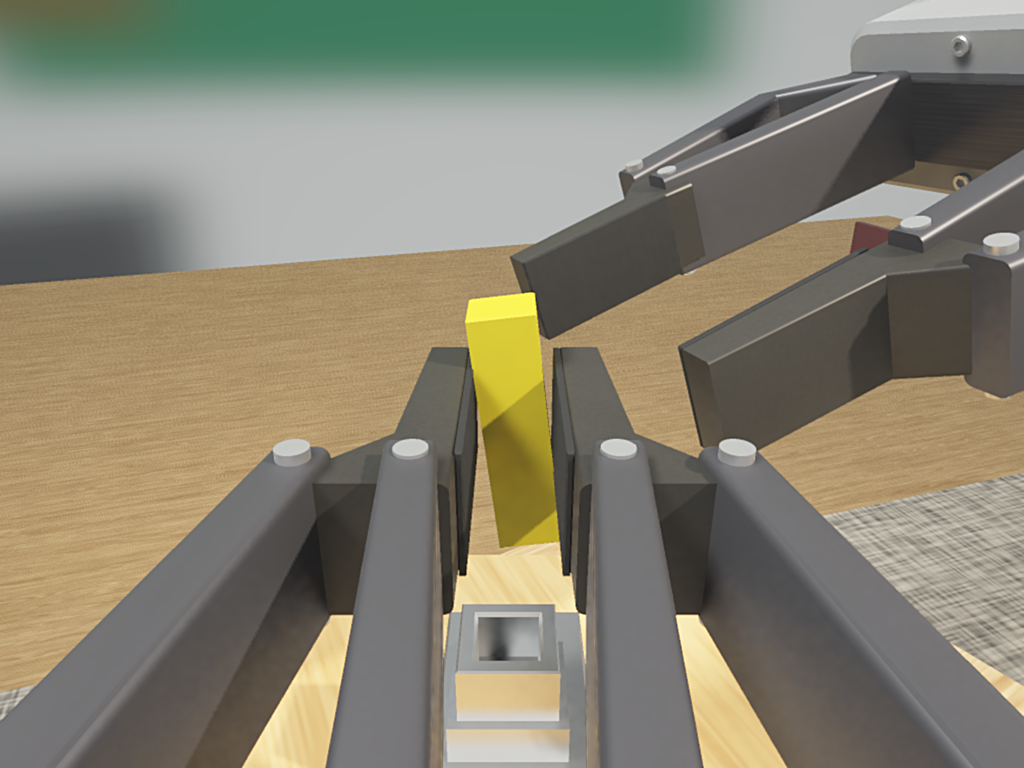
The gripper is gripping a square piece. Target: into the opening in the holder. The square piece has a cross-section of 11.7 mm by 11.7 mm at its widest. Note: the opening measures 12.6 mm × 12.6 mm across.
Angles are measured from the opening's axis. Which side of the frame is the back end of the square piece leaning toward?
Left

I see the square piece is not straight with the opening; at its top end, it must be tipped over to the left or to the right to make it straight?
It must be tipped to the right.

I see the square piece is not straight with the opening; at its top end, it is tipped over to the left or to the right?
It is tipped to the left.

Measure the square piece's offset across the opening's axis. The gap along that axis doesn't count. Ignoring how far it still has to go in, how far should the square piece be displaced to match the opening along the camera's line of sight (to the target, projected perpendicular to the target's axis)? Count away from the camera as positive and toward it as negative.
-5.3 mm

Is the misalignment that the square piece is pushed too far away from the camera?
Yes

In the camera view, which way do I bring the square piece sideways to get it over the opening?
To the left
